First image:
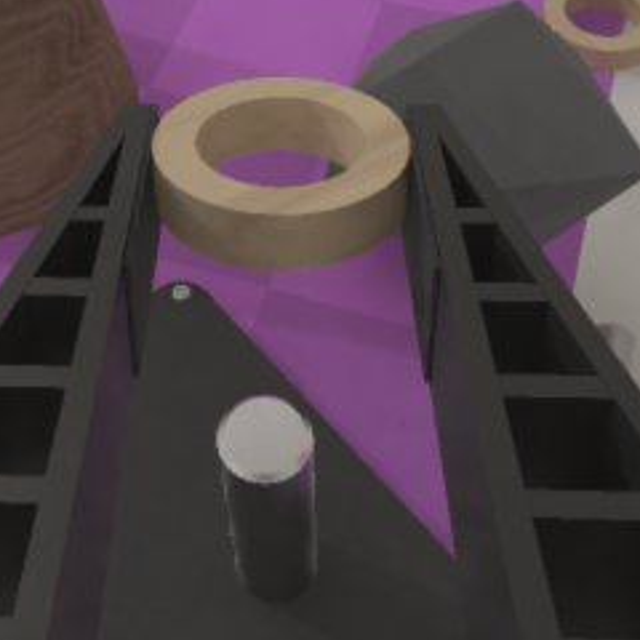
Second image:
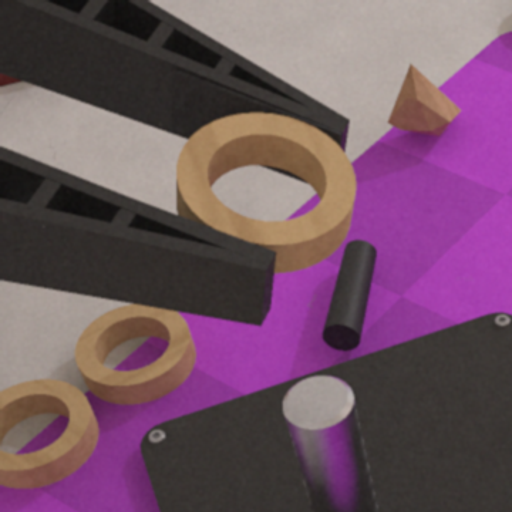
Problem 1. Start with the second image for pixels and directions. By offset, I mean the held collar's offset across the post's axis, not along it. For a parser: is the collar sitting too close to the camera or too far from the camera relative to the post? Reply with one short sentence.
It is too close to the camera.
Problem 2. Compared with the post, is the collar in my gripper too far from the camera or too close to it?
It's too close to the camera.
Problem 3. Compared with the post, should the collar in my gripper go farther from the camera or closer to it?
It should go farther from the camera.
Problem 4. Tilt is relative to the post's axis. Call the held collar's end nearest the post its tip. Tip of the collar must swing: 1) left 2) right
2
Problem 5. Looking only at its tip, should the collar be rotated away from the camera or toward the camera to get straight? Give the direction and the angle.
Toward the camera, 10.2°
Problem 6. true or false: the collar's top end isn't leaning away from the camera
true
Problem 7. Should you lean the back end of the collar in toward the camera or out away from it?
away
